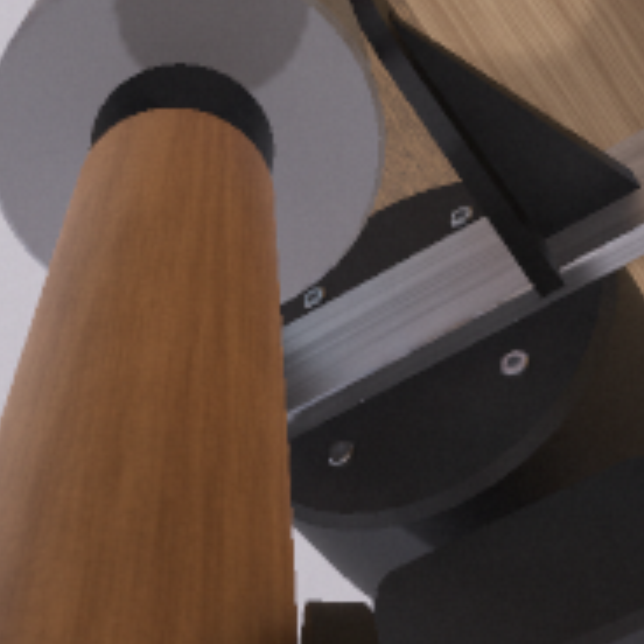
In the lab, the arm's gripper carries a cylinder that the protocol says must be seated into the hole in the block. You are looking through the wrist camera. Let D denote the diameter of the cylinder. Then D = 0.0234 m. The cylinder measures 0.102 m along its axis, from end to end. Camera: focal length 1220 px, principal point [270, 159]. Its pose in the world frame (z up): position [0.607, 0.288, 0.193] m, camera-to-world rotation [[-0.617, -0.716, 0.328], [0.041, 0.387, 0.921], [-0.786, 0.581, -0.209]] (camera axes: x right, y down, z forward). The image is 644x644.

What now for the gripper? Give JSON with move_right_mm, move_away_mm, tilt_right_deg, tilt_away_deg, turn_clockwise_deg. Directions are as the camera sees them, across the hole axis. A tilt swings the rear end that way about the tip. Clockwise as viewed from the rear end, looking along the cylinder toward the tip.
{"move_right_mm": 0.0, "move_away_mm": -0.1, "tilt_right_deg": 0, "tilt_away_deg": 0, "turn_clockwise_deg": 0}
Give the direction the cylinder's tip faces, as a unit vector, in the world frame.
[0.59, 0.70, -0.40]
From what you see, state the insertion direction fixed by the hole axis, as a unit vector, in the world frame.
[0.58, 0.70, -0.40]
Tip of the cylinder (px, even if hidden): [176, 194]
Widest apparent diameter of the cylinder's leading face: 166 px
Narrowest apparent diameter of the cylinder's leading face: 150 px
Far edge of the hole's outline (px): [170, 233]
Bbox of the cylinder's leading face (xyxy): [93, 117, 259, 268]
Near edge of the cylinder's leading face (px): [187, 117]
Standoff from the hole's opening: 13.6 mm
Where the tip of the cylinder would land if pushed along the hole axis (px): [182, 152]
